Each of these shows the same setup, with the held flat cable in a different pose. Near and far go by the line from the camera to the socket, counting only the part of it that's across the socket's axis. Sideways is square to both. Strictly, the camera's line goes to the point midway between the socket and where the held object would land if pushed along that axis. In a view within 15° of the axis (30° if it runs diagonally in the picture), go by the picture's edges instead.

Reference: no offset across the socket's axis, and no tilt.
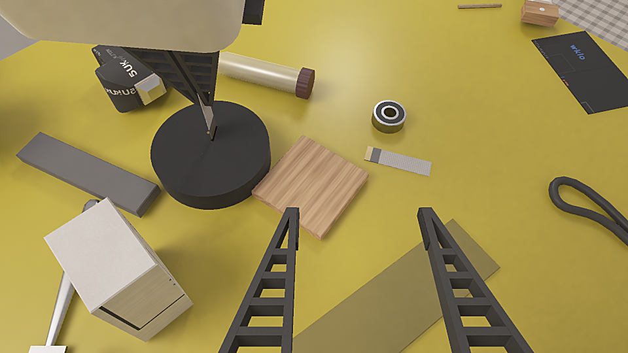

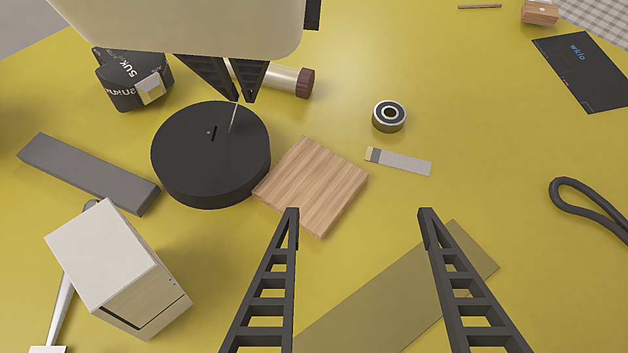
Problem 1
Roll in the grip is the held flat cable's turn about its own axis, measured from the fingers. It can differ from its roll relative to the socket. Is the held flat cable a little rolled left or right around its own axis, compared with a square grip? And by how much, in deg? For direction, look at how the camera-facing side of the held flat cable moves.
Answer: 0 deg
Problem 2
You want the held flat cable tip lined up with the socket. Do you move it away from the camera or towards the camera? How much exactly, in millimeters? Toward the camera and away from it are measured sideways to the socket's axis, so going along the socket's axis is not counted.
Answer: towards, 0.2 mm
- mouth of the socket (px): (214, 133)
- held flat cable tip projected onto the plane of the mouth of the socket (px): (231, 129)
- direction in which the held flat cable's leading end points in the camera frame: [-0.34, 0.49, 0.81]

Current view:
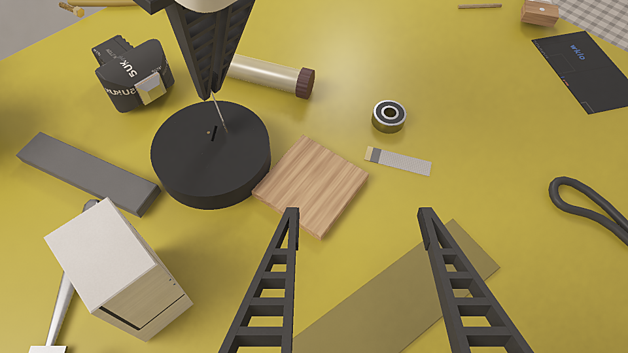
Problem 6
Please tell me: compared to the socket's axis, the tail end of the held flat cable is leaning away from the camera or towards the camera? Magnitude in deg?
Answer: away, 14 deg
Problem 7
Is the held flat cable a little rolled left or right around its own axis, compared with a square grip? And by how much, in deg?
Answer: left, 31 deg
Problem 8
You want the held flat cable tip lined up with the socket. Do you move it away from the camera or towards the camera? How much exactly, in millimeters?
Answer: towards, 0.2 mm
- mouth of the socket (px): (214, 133)
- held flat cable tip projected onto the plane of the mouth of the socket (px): (226, 130)
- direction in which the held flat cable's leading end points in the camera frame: [0.14, 0.68, 0.72]

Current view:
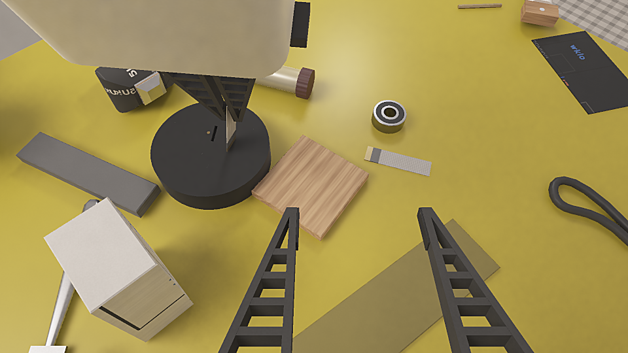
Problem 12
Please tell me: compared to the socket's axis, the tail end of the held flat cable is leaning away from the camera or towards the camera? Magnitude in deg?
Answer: towards, 4 deg
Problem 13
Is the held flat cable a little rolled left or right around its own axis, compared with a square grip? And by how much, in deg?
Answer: left, 16 deg
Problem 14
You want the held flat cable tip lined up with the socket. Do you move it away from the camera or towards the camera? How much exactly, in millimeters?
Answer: away, 13.2 mm
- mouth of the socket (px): (214, 133)
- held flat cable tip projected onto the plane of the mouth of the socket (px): (231, 145)
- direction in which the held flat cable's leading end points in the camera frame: [-0.18, 0.49, 0.85]
